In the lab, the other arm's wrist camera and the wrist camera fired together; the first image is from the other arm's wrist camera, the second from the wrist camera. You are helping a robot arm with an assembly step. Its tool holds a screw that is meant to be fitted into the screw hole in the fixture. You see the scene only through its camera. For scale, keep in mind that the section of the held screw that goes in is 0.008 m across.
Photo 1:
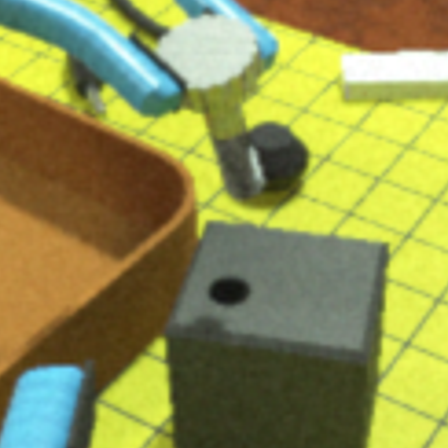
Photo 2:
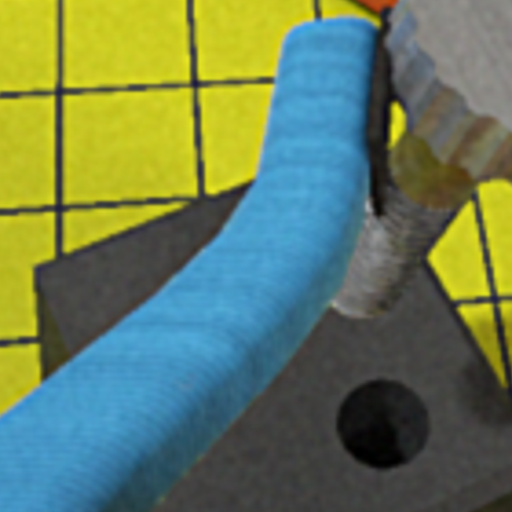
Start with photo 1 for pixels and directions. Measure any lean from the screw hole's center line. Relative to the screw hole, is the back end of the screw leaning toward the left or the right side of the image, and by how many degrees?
Toward the left side, 9.8 degrees

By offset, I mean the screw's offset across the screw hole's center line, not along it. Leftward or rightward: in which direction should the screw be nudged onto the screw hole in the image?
Leftward

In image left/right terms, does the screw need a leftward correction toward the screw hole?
Yes

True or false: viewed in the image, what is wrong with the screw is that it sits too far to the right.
True

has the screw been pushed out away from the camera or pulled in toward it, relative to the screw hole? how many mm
pushed out away from the camera, 3 mm

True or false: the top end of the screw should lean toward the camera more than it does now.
False
